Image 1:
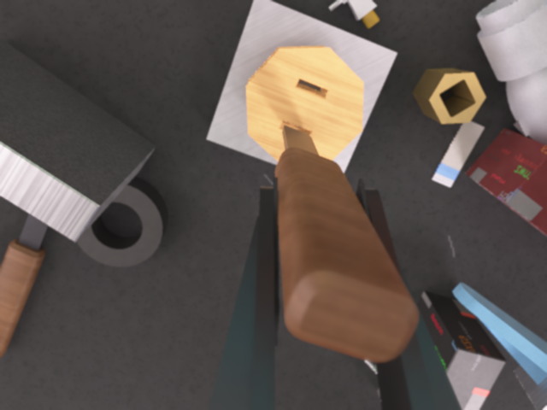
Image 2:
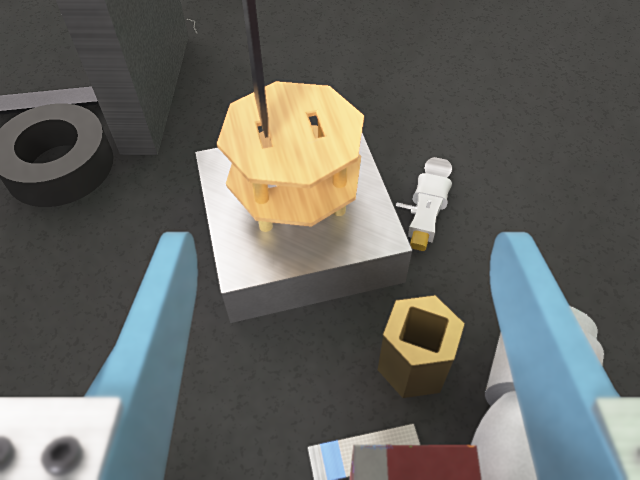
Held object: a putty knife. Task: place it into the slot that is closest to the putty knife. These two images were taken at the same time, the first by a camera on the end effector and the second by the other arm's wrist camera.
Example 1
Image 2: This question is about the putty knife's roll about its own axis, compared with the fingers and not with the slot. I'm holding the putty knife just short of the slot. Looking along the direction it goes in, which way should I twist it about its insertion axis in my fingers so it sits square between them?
Counterclockwise

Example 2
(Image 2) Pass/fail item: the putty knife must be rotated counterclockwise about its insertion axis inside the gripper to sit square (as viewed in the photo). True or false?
True
